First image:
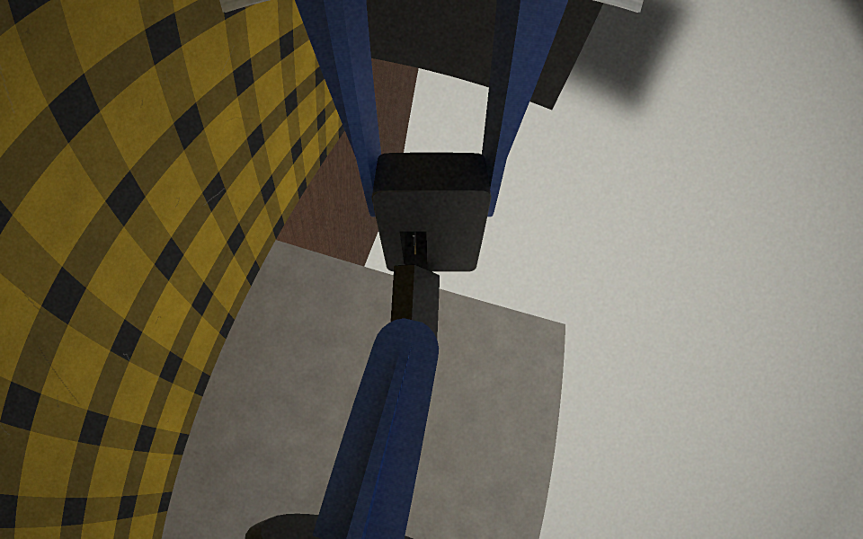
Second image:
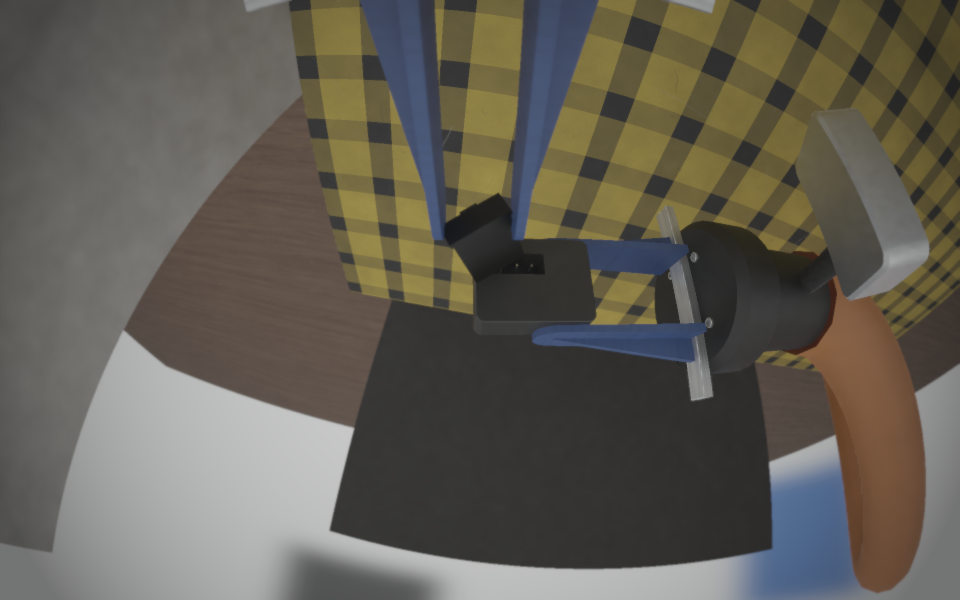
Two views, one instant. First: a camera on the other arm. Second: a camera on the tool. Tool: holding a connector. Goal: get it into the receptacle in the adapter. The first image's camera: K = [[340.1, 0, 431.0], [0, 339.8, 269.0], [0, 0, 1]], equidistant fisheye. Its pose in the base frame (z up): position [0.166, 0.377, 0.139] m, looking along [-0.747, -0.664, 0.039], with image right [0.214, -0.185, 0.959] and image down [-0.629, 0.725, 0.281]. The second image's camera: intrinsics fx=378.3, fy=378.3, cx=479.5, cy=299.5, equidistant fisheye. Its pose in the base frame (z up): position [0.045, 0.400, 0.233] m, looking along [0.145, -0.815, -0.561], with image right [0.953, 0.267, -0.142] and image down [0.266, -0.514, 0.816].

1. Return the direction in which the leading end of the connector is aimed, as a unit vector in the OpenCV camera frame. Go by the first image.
[0.04, -0.98, 0.20]
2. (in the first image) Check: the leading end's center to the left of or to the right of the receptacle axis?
right
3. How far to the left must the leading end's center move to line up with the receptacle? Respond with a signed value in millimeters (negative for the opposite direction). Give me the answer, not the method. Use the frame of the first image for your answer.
1.6
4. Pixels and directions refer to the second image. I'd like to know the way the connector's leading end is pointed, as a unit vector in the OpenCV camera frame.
[0.26, 0.38, 0.89]
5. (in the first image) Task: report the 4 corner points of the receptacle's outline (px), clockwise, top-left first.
(399, 231), (426, 231), (427, 264), (403, 264)
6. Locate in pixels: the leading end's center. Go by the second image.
(495, 261)
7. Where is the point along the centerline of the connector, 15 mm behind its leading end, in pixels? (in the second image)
(485, 241)
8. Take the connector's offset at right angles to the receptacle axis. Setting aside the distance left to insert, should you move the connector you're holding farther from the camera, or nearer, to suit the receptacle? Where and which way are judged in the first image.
Nearer
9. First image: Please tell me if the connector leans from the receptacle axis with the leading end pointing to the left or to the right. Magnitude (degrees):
1 degree right
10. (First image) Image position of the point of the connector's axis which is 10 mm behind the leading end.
(416, 296)
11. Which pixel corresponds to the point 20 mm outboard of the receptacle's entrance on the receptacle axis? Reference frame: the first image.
(412, 299)
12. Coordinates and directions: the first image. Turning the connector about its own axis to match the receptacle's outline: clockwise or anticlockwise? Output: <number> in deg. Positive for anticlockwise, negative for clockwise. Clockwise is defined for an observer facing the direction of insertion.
-26
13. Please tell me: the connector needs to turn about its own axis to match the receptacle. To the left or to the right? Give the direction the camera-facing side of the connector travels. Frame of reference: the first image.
right
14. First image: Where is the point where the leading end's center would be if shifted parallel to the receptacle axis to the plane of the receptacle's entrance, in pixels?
(418, 262)
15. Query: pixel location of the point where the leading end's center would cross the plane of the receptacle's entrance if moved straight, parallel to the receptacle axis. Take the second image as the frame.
(494, 265)
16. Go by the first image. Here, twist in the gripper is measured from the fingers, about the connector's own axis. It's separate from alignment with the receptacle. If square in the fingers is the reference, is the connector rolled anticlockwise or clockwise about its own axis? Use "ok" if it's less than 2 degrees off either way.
anticlockwise
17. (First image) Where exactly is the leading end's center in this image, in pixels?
(418, 270)
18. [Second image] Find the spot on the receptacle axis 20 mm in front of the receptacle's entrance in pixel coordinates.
(526, 238)
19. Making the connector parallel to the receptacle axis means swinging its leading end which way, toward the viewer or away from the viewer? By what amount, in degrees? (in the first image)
19 degrees away
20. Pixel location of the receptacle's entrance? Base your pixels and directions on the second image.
(517, 263)
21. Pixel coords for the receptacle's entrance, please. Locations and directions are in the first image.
(414, 249)
